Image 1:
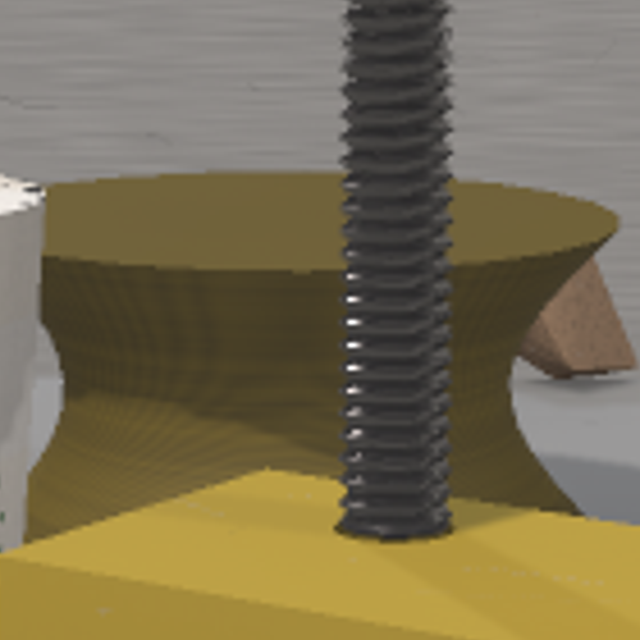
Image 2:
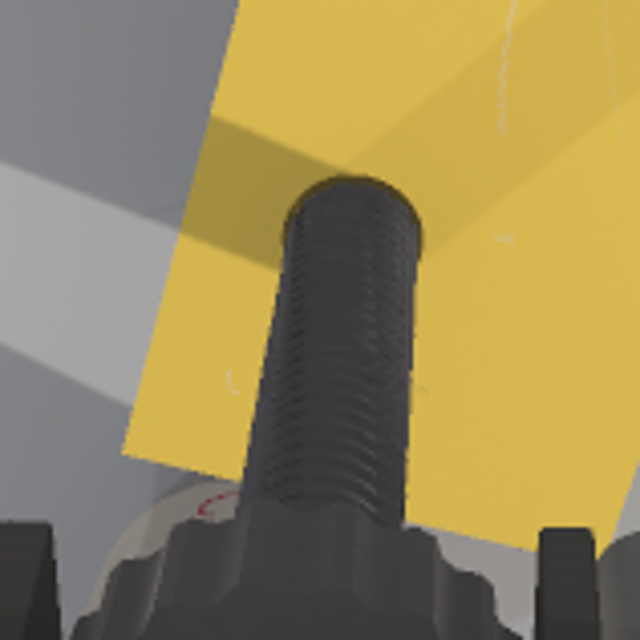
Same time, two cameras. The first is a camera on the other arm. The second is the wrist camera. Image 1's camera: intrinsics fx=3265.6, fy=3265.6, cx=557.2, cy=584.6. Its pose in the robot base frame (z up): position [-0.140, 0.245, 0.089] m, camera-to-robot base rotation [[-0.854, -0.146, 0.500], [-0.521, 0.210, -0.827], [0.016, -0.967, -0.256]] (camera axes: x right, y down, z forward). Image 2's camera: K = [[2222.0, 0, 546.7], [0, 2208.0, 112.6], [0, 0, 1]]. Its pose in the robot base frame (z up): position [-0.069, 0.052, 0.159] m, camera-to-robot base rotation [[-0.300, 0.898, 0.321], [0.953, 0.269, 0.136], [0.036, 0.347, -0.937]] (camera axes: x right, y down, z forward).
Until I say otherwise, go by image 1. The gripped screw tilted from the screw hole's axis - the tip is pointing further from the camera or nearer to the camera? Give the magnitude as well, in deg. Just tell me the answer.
0.0°

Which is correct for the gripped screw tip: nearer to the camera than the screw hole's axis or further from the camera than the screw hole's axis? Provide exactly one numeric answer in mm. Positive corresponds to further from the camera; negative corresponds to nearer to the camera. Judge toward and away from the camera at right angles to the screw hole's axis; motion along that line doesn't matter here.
0

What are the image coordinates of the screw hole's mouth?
(394,528)

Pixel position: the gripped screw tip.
(395,526)

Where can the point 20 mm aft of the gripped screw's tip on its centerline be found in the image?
(396,241)

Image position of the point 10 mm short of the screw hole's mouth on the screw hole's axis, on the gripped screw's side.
(394,387)

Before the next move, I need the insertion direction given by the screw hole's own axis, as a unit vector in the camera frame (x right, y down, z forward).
[-0.02, 0.97, 0.26]

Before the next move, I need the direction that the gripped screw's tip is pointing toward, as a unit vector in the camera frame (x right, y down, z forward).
[-0.02, 0.97, 0.26]

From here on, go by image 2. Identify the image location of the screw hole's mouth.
(352,239)

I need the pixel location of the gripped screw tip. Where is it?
(353,239)

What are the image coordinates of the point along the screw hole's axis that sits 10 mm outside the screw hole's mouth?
(344,310)

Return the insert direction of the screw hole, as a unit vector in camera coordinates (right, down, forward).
[-0.04, -0.35, 0.94]

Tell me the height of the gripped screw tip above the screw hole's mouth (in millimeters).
0

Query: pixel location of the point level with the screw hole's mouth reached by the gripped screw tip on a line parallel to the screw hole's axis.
(353,238)

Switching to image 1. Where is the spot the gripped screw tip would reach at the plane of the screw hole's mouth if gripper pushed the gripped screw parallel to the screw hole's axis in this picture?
(395,528)
